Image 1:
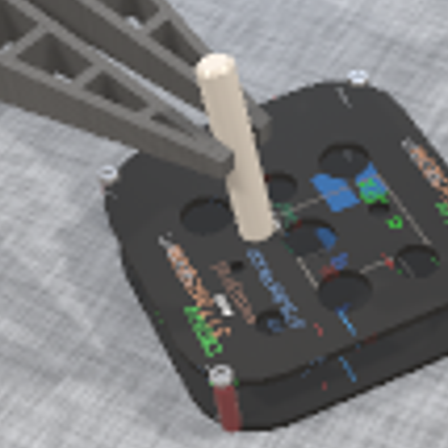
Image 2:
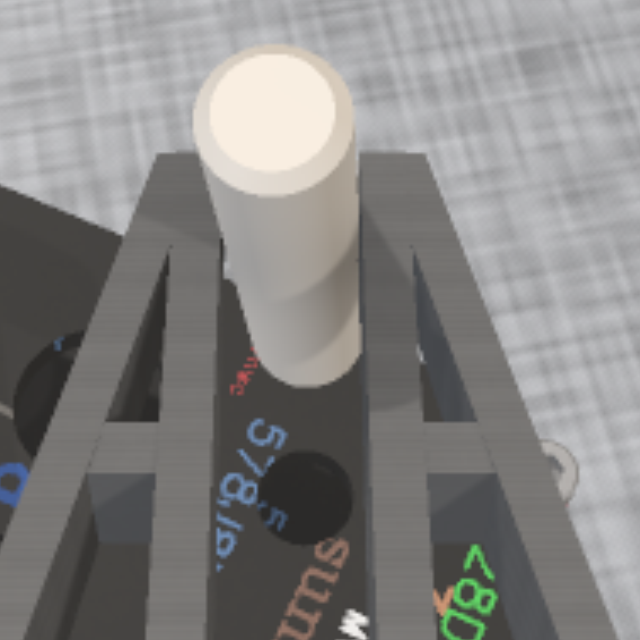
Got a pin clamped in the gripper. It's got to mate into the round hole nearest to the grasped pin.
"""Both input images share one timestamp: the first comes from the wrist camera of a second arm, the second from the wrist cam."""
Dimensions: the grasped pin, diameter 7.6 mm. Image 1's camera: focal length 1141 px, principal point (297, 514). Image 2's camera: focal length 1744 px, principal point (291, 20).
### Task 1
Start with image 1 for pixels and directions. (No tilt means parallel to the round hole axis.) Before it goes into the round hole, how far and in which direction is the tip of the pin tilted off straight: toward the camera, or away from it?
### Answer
10° toward the camera
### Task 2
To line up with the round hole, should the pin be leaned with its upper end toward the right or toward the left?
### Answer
Its upper end should be leaned toward the right.
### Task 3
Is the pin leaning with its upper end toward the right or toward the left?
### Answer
Its upper end is leaning toward the left.
